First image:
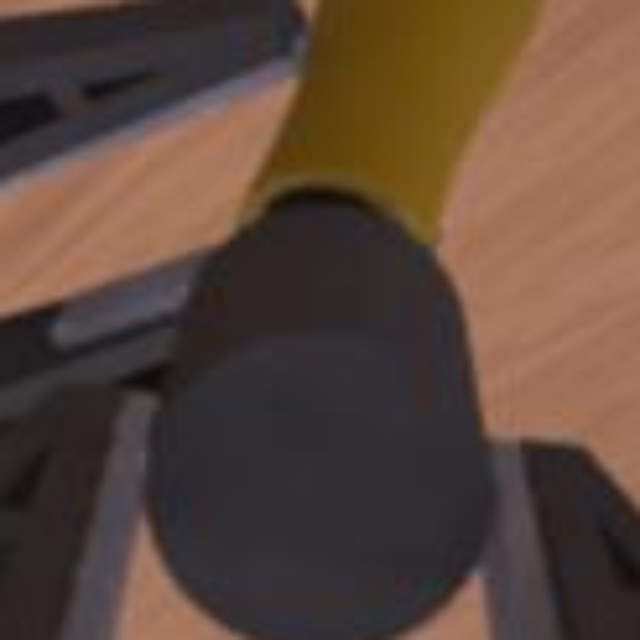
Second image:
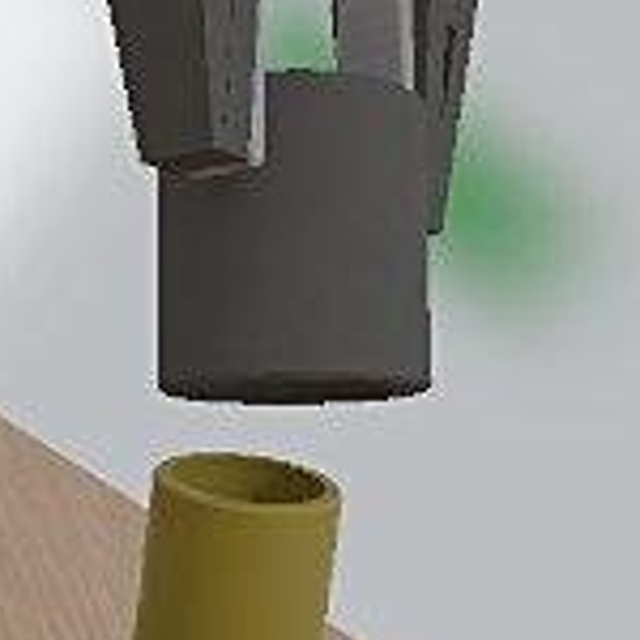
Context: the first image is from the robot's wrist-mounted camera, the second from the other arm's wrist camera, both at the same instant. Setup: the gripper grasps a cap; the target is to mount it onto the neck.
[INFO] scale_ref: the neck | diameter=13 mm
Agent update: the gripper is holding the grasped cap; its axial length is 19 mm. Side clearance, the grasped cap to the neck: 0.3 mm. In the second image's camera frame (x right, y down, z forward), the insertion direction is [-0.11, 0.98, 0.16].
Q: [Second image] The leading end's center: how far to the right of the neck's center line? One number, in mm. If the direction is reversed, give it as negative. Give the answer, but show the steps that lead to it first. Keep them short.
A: Leading end at (294, 392), neck at (248, 478)
Gap along the axis ≈ 6.3 mm
Pushed straight on, it lands at (282, 482)
Its miss has a component of 34.7 px to the right
Scale that way ≈ 14.77 px/mm
Offset = 34.7 / 14.77 = 2.3 mm
=> 2.3

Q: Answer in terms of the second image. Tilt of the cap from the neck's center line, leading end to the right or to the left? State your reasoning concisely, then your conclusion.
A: Leading end at (294, 392)
10 mm back along its center line: (291, 246)
If it were straight, that would be at (312, 245)
The difference has a component of 20.2 px to the left
At about 14.92 px/mm, that's 20.2 / 14.92 = 1.4 mm
Its rear end leans asin(1.4 / 10) = 8° that way, so its leading end points to the right
=> Right

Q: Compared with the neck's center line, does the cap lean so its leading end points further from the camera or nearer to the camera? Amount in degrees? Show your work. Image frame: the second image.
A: If it were straight, the cap would be seen about 78° from end-on
It's seen about 96° from end-on
Its rear end leans 96 - 78 = 18° further from the camera, so its leading end points nearer to the camera
=> Nearer, 18°

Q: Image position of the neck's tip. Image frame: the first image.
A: (327, 252)

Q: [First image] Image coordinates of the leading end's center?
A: (322, 340)

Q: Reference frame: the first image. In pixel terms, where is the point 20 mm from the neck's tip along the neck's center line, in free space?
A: (244, 463)

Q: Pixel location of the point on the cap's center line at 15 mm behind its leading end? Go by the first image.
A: (319, 456)

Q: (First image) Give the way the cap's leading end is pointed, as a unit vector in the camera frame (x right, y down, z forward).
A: [0.04, -0.20, 0.98]

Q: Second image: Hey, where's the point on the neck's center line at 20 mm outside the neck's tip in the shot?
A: (284, 185)

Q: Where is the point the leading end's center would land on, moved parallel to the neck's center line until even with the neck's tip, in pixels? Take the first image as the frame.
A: (345, 279)
